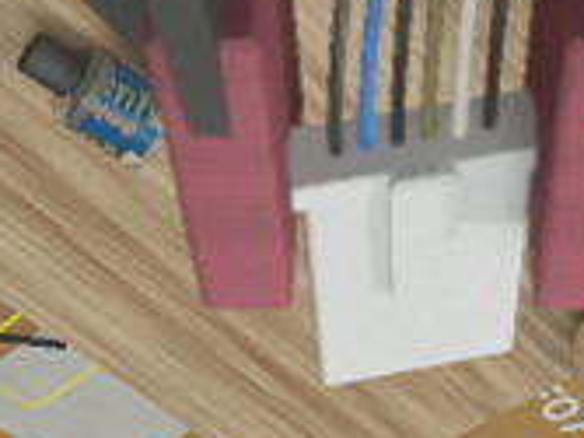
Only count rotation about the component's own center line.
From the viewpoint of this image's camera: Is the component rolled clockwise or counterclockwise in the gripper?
Counterclockwise

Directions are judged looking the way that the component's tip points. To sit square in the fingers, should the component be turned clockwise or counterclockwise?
Clockwise

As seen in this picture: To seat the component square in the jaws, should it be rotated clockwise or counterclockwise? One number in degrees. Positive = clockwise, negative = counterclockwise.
13

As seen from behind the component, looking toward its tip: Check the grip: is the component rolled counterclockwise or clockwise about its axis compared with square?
Counterclockwise
